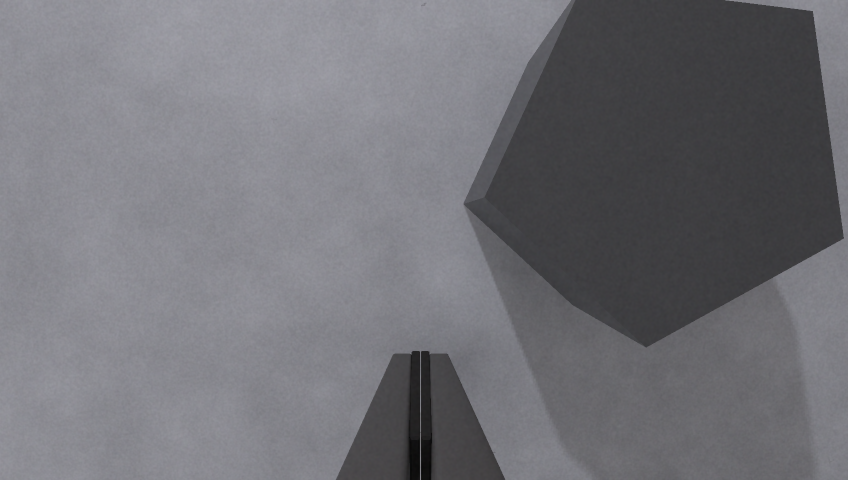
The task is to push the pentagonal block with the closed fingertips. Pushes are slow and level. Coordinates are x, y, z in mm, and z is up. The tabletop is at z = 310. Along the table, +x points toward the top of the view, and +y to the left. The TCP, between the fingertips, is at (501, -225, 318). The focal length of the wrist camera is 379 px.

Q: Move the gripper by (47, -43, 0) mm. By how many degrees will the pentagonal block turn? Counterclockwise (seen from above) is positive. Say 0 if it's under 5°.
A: 0

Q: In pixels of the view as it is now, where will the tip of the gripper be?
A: (574, 204)

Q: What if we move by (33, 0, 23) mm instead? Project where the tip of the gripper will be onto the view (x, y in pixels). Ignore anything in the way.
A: (420, 267)

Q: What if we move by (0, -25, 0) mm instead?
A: (508, 370)
